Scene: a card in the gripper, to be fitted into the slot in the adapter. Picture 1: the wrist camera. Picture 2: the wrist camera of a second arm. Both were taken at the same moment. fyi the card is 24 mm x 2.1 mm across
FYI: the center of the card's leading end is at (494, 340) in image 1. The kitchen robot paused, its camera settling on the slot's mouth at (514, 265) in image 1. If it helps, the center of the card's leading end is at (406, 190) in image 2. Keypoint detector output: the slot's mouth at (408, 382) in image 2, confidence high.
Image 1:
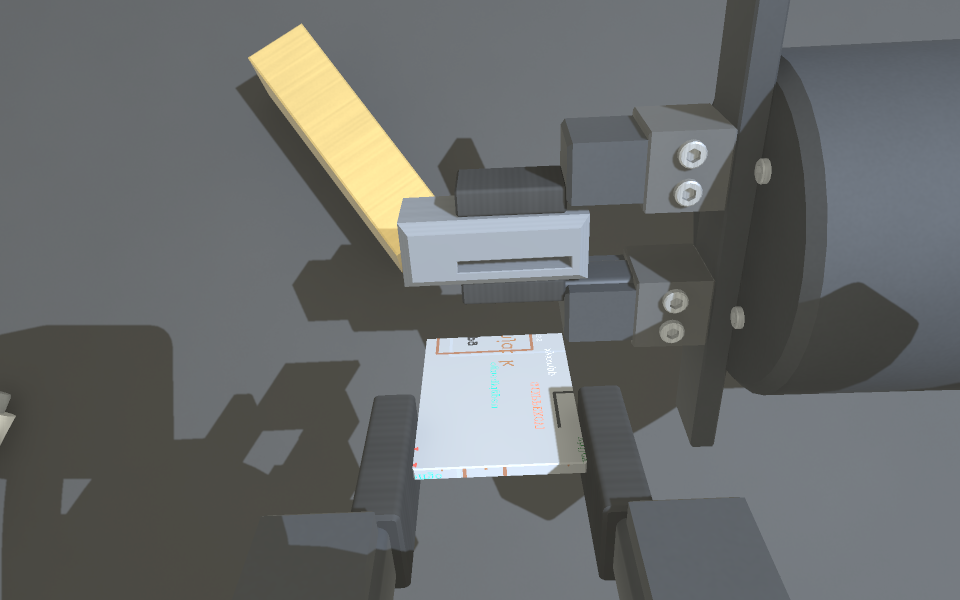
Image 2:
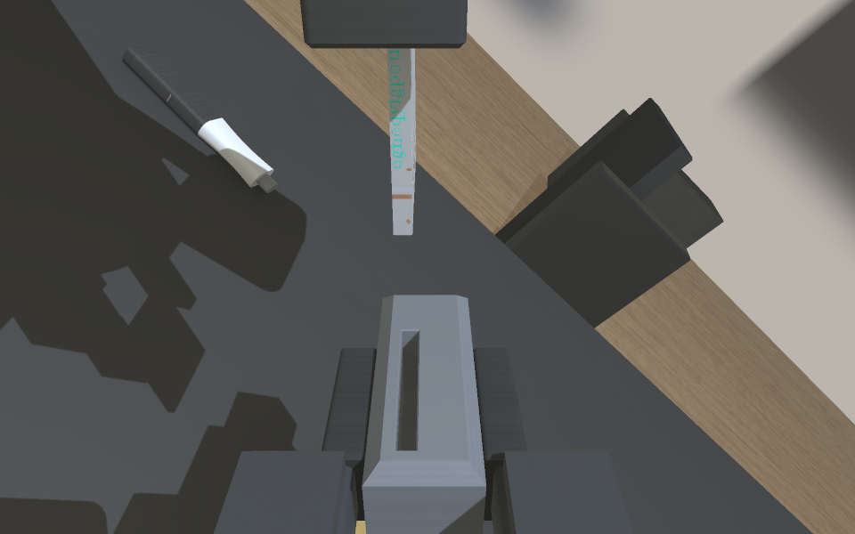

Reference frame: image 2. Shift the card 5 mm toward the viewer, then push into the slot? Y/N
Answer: Yes. It's already straight, so go ahead.

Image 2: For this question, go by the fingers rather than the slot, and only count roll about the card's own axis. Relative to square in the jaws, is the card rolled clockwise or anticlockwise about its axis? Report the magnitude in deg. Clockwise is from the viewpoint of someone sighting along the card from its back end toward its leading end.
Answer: 0 degrees
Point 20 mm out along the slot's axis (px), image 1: (519, 314)
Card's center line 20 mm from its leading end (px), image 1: (497, 414)
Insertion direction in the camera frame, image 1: [0.00, -0.51, 0.86]
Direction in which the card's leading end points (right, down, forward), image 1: [0.00, -0.51, 0.86]
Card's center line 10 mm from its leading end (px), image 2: (404, 113)
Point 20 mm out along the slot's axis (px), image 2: (405, 266)
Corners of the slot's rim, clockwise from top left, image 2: (401, 330), (418, 330), (416, 449), (395, 449)
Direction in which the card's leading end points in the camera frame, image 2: [0.00, 0.85, 0.53]
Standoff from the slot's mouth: 28 mm
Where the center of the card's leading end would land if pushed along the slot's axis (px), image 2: (409, 360)
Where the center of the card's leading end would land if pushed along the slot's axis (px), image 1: (491, 265)
